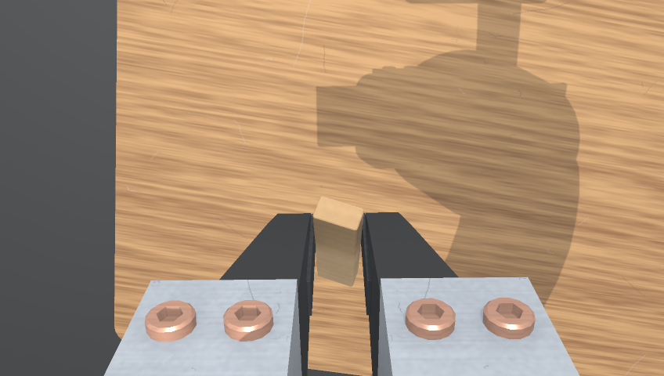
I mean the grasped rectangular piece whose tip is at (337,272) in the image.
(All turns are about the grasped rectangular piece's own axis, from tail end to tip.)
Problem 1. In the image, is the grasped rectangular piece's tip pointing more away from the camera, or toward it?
Away

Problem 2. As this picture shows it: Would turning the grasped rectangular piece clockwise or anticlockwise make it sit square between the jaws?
Anticlockwise

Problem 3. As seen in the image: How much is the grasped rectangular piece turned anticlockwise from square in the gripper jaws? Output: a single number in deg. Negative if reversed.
-19

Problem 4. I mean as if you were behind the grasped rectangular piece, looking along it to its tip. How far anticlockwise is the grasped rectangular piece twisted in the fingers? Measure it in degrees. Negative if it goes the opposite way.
-19
